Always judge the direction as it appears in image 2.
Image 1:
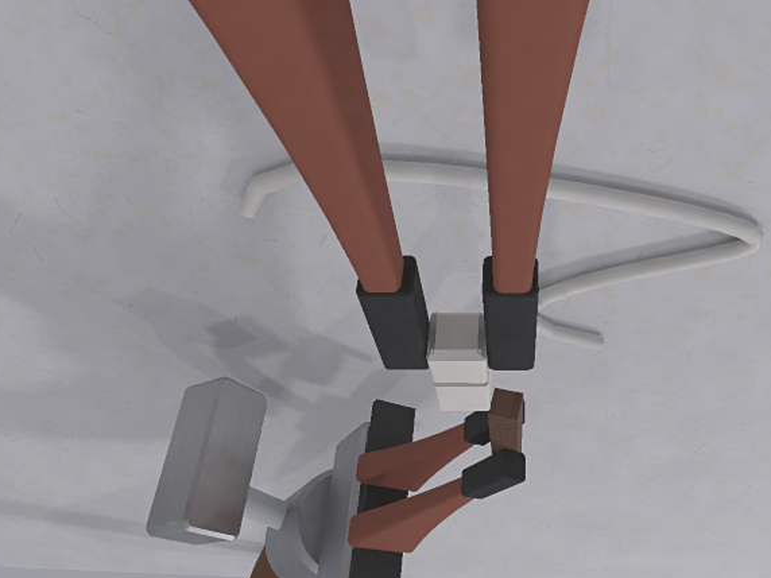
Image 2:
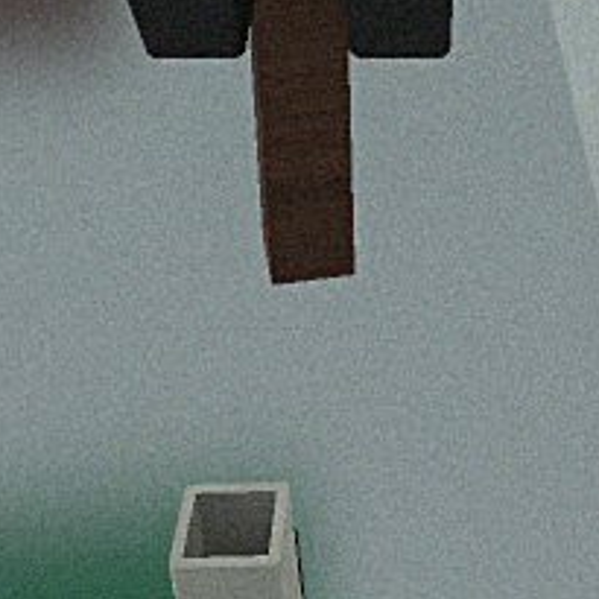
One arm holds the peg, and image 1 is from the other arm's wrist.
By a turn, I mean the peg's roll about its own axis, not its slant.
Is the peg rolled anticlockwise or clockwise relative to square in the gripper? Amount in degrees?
12 deg anticlockwise
